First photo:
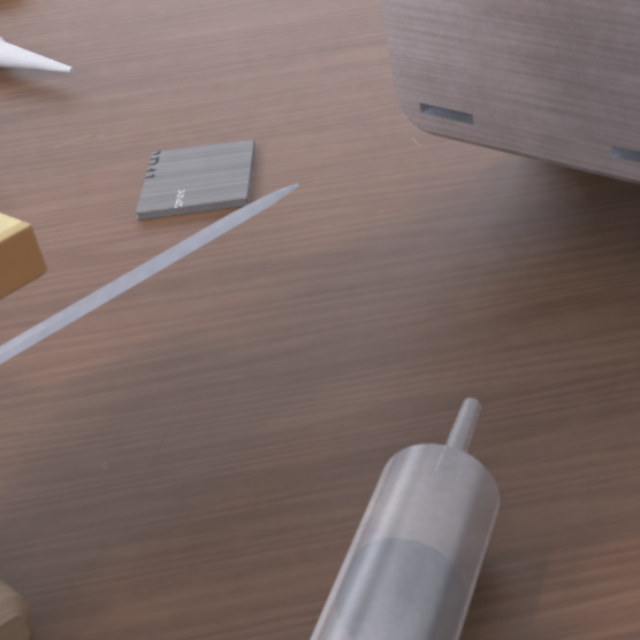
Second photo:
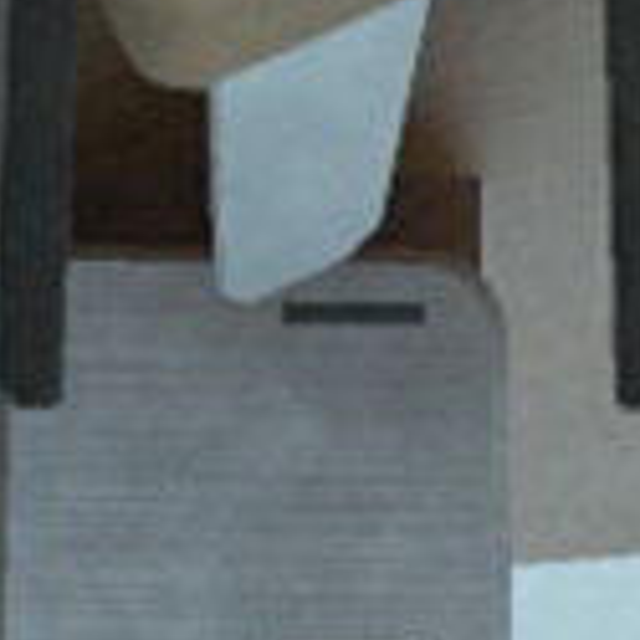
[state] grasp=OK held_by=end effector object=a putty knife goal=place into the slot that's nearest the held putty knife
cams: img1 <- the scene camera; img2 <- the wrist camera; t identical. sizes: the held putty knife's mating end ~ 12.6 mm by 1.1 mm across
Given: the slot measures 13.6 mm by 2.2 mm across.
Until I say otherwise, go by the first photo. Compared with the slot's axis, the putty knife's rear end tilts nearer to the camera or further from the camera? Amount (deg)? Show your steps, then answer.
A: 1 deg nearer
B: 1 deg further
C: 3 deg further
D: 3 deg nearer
If it were straight, the putty knife would be seen about 55° from end-on
It's seen about 58° from end-on
Its rear end leans 58 - 55 = 3° further from the camera, so its tip points nearer to the camera
=> C
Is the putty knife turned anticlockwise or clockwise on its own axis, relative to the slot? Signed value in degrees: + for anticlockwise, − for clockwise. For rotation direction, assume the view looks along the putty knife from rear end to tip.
+26
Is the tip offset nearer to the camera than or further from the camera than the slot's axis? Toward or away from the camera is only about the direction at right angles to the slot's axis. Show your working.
Tip at [285, 189], slot at [446, 113]
Gap along the axis ≈ 47.0 mm
Pushed straight in, it lands at [460, 89]
Its miss has a component of 23.9 px nearer to the camera
Scale that way ≈ 3.51 px/mm
Offset = 23.9 / 3.51 = 6.8 mm
=> nearer
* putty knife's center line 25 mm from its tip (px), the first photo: [170, 256]
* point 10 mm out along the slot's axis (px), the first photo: [413, 132]
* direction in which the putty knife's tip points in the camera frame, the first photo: [0.62, -0.50, 0.60]
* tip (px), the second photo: [295, 276]
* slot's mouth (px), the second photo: [352, 313]
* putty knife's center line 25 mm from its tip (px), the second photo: [303, 191]
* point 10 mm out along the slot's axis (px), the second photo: [352, 293]
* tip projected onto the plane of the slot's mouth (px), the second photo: [305, 372]
